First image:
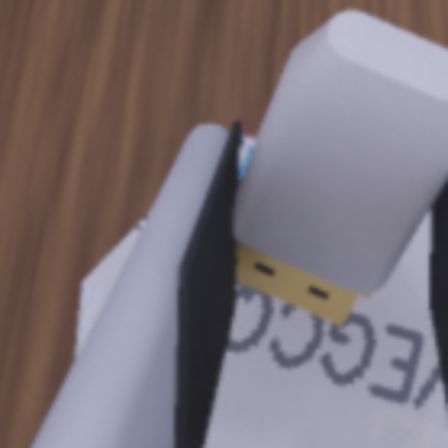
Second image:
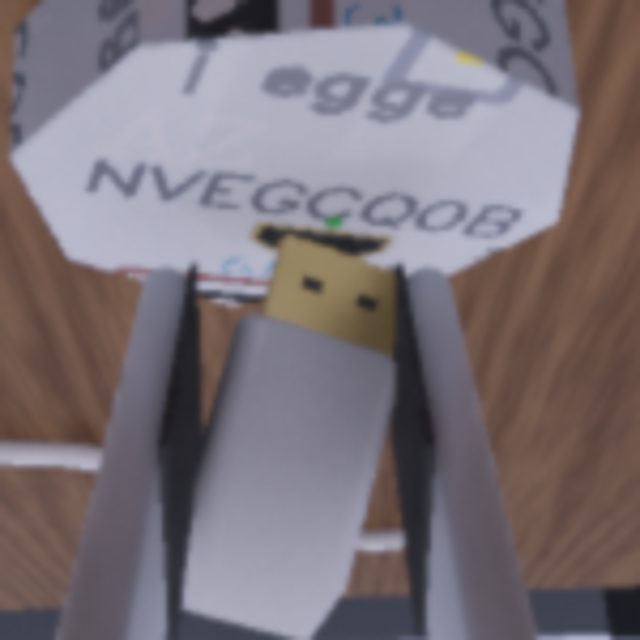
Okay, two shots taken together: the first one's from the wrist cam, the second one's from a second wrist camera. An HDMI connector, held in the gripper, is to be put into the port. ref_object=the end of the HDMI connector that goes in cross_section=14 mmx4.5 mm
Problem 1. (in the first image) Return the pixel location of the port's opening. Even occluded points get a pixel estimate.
x=313, y=250
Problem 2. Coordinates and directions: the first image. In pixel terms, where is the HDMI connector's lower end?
x=288, y=283
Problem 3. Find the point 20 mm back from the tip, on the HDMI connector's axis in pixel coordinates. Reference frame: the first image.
x=339, y=178
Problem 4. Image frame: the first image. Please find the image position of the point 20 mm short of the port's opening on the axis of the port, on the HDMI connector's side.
x=304, y=184
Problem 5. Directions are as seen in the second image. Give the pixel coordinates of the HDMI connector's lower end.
x=343, y=258
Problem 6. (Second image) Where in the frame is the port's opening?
x=319, y=242
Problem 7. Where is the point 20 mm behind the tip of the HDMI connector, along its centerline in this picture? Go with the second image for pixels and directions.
x=293, y=441
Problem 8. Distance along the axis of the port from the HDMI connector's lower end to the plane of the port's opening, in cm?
0.44 cm
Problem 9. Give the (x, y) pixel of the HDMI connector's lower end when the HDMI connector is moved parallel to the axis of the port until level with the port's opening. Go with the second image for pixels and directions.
x=341, y=221
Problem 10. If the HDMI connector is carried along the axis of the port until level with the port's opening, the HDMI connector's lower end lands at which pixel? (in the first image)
x=290, y=295
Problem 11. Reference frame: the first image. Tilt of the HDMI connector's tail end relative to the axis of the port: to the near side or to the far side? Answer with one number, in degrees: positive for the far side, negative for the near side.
9
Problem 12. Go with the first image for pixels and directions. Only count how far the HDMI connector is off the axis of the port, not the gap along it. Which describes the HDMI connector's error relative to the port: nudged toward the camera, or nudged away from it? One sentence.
It's nudged toward the camera.
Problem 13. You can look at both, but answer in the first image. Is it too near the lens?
Yes
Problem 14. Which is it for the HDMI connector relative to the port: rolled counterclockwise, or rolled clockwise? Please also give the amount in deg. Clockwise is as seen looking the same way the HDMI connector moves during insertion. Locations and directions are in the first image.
1 degree clockwise
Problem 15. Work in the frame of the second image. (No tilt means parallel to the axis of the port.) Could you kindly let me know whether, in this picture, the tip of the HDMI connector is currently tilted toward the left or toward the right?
The tip is tilted toward the right.
